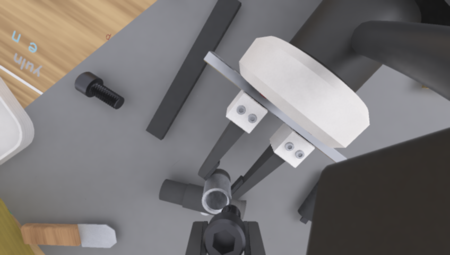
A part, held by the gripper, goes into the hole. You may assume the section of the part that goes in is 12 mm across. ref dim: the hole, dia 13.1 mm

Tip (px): [230, 214]
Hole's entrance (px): [216, 201]
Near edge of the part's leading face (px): [231, 204]
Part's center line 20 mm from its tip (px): [227, 227]
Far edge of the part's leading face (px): [230, 223]
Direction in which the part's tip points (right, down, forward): [0.11, 0.07, 0.99]
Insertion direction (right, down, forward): [0.00, -0.26, 0.97]
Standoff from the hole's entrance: 2.0 mm

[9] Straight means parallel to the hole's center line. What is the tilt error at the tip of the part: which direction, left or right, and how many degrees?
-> Right, 6.5°

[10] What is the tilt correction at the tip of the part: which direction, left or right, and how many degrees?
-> Left, 6.5°

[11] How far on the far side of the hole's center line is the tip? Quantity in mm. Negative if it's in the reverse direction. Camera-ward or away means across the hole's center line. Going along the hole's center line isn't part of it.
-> 7.1

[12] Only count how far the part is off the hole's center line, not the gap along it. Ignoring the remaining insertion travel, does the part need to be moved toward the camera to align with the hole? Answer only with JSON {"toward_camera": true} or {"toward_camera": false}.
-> {"toward_camera": true}

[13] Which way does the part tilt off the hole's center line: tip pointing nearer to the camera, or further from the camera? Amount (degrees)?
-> 18.7° further
